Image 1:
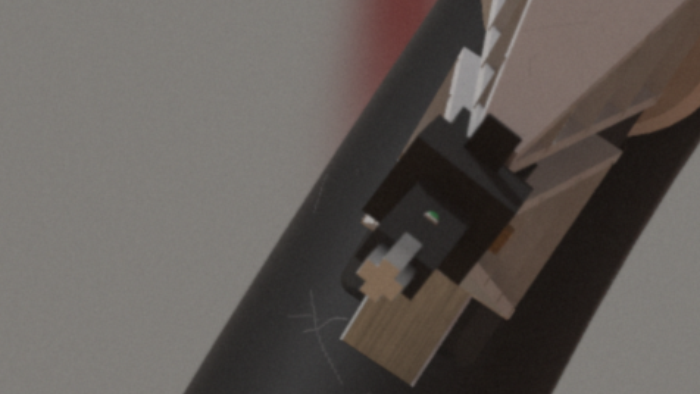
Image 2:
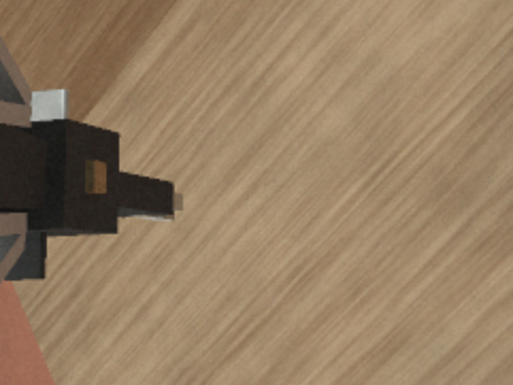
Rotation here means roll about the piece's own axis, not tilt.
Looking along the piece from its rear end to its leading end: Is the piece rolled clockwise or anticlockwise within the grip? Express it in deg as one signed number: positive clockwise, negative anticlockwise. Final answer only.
-5.1
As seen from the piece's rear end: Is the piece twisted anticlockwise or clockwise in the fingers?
Anticlockwise
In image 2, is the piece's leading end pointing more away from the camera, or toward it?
Away
